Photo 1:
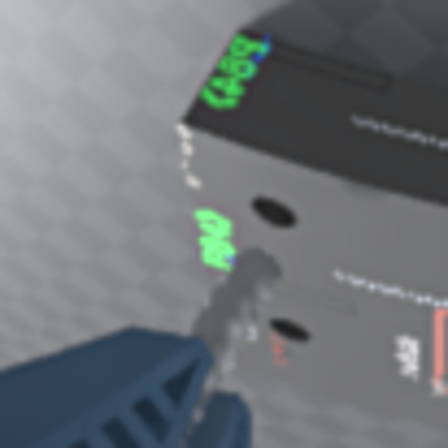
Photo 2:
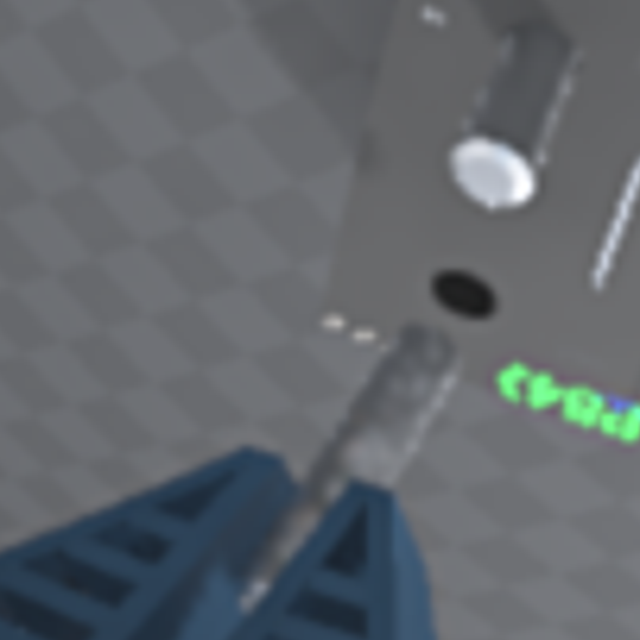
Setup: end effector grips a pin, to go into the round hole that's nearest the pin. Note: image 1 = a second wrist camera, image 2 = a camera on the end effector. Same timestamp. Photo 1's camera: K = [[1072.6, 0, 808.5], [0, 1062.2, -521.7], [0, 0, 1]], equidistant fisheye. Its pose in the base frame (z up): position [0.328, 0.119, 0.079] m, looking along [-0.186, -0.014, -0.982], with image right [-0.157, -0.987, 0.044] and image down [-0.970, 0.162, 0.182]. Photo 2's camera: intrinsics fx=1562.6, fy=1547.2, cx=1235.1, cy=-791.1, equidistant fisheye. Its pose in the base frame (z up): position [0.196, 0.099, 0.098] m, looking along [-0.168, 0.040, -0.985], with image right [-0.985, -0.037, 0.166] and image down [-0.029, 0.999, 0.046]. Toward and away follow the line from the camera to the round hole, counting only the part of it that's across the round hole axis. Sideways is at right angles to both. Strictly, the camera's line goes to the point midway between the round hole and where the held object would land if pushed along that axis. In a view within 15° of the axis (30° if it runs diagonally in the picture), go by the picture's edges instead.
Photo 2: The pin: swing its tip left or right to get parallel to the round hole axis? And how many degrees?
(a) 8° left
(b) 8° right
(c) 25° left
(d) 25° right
a
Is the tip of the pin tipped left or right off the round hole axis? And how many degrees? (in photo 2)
8° right
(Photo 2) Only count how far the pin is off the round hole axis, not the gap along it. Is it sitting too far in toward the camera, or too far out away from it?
Too far in toward the camera
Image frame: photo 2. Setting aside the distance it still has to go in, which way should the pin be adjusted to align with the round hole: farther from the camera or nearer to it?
Farther
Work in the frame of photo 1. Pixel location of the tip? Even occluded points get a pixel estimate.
[262, 259]
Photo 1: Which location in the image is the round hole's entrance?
[274, 213]
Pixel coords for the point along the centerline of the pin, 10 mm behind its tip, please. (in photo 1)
[227, 316]
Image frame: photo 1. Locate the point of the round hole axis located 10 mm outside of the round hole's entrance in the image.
[246, 273]
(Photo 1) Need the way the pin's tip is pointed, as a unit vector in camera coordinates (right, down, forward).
[-0.02, -0.04, 1.00]
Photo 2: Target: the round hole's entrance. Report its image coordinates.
[464, 294]
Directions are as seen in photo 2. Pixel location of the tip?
[433, 343]
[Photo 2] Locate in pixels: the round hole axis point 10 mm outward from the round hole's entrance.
[434, 374]
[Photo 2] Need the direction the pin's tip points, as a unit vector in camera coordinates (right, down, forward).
[-0.02, -0.04, 1.00]
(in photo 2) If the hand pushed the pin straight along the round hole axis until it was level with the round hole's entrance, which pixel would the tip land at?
[457, 281]
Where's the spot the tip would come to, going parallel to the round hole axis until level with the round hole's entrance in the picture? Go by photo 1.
[283, 212]
